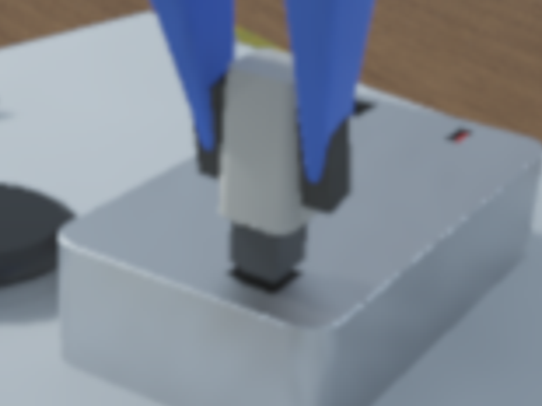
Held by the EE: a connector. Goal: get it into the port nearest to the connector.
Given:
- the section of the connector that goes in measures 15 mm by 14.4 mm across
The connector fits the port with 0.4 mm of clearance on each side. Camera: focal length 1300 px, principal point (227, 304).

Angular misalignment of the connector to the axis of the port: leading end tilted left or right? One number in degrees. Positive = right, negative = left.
0
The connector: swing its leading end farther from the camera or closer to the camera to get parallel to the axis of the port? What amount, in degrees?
0°
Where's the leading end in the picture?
(264, 262)
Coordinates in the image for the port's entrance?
(262, 274)
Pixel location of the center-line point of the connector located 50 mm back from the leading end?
(278, 69)
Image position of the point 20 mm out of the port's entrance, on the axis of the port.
(268, 201)
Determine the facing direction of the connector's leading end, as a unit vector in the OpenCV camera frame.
[-0.05, 0.87, 0.49]
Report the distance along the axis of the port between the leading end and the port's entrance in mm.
3.2 mm
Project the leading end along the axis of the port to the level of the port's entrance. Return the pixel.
(263, 274)
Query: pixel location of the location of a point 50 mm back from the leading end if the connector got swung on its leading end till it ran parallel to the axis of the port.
(278, 69)
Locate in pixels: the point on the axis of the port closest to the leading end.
(263, 263)
